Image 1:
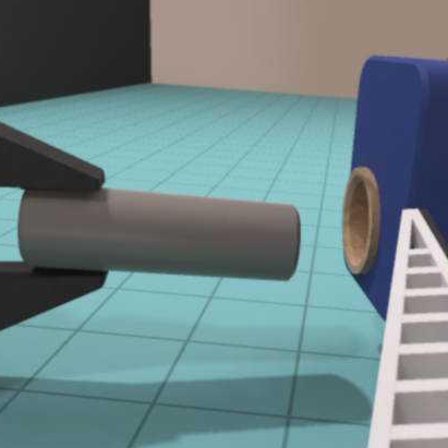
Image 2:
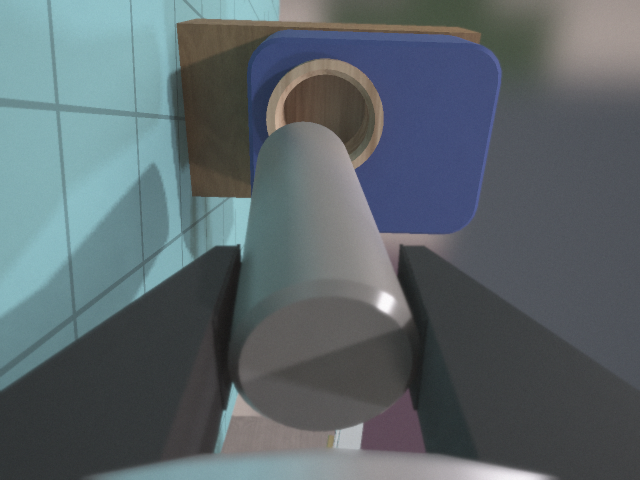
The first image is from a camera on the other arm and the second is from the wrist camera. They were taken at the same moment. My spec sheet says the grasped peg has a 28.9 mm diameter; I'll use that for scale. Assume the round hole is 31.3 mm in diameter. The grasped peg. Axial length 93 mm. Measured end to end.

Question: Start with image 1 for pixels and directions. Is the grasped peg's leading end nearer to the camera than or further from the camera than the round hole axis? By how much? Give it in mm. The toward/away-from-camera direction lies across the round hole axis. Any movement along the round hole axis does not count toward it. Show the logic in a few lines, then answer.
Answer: Image 1: tip at [293, 243], round hole at [355, 220]
Image 2: tip at [303, 166], round hole at [324, 121]
Let g be the gap along the axis, d the offset away from image 1's camera, and s the offset downward in image 1
s ≈ 8.9 mm
In image 1 it looks 22.9 mm out along the axis: 0.96 g + 0.28 d - 0.01 s = 22.9
In image 2 it looks 13.3 mm out along the axis: 0.23 g - 0.95 d + 0.22 s = 13.3
Solving: g = 25.6 mm, d = -5.7 mm
Answer: 5.7 mm nearer
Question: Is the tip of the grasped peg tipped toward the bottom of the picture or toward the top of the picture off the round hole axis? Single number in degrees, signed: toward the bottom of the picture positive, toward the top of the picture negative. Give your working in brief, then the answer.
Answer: Tip at [293, 243]
50 mm back along its center line: [156, 233]
If it were straight, that would be at [156, 242]
The difference has a component of 8.9 px toward the top of the picture
At about 2.8 px/mm, that's 8.9 / 2.8 = 3.2 mm
Its tail end leans asin(3.2 / 50) = 4° that way, so its tip points toward the bottom of the picture
Answer: 4
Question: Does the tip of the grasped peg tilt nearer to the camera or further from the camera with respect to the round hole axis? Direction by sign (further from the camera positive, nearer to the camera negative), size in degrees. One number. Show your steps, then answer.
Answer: If it were straight, the grasped peg would be seen about 80° from end-on
It's seen about 78° from end-on
Its tail end leans 80 - 78 = 2° nearer to the camera, so its tip points further from the camera
Answer: 2
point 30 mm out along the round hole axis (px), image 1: [279, 219]
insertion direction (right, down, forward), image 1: [0.98, 0.00, 0.19]
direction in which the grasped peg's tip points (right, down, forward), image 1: [0.98, 0.06, 0.21]
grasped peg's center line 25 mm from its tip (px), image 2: [306, 196]
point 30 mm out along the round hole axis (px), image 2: [325, 145]
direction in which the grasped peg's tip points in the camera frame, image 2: [-0.07, -0.45, 0.89]
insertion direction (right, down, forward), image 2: [0.00, -0.45, 0.89]
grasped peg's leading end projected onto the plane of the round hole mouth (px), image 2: [305, 143]
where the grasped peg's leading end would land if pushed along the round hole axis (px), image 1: [359, 243]
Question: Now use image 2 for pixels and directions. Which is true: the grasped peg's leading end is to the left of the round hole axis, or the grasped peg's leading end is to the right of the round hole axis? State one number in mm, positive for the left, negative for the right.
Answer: 7.0
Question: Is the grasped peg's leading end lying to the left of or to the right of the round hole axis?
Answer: left
